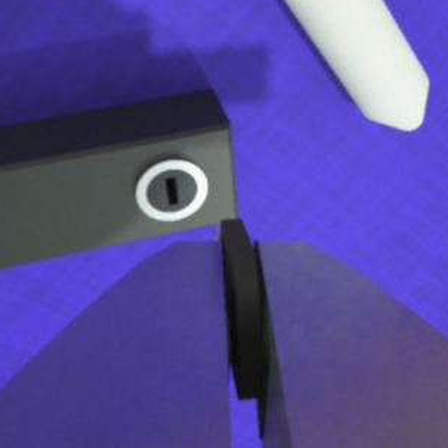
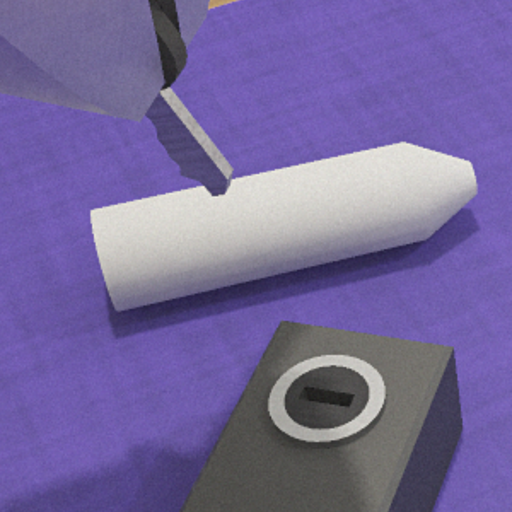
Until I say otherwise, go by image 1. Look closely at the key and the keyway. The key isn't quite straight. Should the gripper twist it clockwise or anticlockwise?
anticlockwise

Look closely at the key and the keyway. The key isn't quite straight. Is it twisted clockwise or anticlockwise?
clockwise

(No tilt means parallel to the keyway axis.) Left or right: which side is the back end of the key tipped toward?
Left

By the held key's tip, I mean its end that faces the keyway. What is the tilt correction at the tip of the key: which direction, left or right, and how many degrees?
Left, 2°

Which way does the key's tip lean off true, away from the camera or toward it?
Away

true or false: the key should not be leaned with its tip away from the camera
true

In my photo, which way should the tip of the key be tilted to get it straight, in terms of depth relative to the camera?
Toward the camera

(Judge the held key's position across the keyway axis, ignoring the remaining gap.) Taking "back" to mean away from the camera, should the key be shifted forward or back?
back

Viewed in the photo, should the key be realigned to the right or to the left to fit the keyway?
Left

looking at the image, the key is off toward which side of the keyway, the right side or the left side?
the right side

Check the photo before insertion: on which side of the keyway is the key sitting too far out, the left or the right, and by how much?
The right, 7.2 mm
